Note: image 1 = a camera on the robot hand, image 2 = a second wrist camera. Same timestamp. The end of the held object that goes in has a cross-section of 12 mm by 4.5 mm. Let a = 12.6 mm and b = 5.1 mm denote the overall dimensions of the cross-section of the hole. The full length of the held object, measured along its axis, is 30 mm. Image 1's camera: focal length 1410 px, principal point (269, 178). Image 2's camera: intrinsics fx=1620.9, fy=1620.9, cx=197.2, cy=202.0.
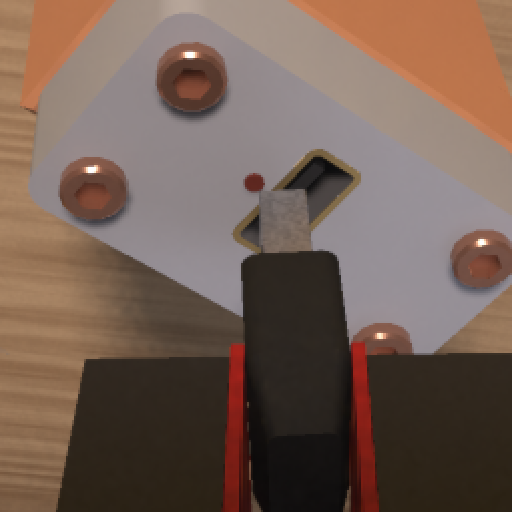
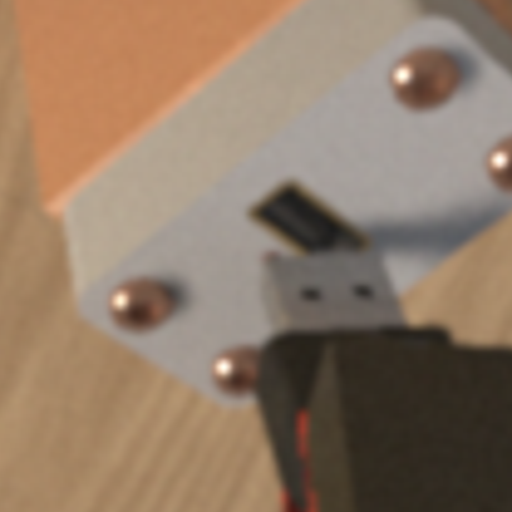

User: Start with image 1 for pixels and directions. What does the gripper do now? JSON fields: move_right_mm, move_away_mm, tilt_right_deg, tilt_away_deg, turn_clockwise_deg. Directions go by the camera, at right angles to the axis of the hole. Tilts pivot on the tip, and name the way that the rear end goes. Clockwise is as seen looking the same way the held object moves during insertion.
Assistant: {"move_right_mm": 1.6, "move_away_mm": 0.0, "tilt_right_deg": 1, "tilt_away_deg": -2, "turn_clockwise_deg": 40}
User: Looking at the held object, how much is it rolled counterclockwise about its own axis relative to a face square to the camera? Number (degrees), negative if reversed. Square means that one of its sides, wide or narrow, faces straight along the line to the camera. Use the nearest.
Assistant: -3
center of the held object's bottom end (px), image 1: (283, 236)
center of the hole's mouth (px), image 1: (296, 206)
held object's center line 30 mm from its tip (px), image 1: (304, 481)
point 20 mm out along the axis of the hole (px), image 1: (313, 346)
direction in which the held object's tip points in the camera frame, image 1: [-0.05, -0.63, 0.78]
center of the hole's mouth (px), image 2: (310, 228)
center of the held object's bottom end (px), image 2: (318, 269)
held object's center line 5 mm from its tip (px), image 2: (331, 304)
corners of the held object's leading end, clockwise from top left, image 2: (263, 254), (380, 250), (371, 283), (256, 288)
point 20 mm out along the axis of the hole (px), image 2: (357, 372)
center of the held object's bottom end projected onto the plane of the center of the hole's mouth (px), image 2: (309, 240)
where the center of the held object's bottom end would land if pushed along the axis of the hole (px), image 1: (280, 208)
